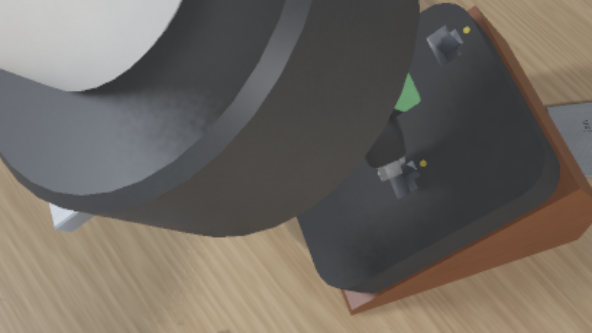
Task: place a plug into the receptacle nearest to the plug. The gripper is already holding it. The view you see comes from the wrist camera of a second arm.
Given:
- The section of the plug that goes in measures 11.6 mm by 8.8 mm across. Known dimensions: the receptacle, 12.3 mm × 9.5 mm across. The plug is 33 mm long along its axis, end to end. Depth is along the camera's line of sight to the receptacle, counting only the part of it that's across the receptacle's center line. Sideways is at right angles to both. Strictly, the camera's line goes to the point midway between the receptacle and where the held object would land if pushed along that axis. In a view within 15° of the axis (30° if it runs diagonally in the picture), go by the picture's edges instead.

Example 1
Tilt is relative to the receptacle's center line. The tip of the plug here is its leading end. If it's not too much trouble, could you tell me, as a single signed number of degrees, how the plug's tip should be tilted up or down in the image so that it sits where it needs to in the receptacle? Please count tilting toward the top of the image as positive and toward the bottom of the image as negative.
+18°
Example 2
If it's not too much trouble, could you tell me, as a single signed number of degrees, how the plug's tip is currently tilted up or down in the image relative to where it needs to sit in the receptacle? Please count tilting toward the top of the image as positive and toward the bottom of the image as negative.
-18°
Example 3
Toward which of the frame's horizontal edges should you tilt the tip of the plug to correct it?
Toward the top edge
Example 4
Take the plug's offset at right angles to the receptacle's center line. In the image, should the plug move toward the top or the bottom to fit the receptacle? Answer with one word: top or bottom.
bottom
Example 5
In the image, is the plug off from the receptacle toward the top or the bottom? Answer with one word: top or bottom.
top
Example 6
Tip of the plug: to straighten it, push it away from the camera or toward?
Toward
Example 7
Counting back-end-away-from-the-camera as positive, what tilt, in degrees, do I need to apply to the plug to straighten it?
12 degrees
